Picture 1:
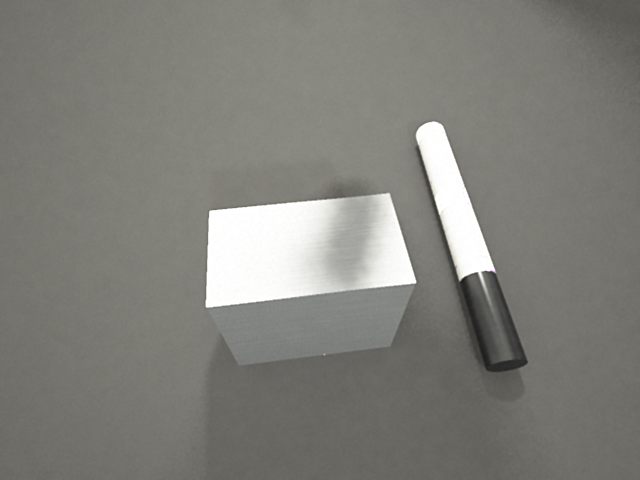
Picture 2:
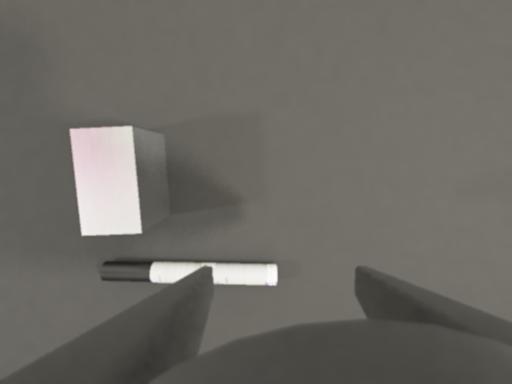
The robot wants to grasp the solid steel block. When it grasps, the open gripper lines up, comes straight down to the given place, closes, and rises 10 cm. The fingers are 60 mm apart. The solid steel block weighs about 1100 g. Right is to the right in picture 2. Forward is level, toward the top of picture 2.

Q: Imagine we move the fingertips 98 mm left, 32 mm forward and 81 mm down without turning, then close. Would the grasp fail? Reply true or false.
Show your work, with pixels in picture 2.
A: Open fingertips: [92, 187] and [177, 187]
Their height above the table: 35 mm
Way in: clear.
The fingers overlap it by 23 mm from their tips.
Width at the pads: 37 mm
Once gripped, the pads press on it head-on.
Weight: about 1100 g
Center of mass: [127, 178], 6 mm horizontally from the middle of where it's gripped
The pads can hold that.
Answer: false

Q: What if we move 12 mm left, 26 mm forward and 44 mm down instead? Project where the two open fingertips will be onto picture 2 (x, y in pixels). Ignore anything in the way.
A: [203, 203] and [309, 203]

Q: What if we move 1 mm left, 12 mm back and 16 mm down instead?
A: [217, 289] and [340, 289]
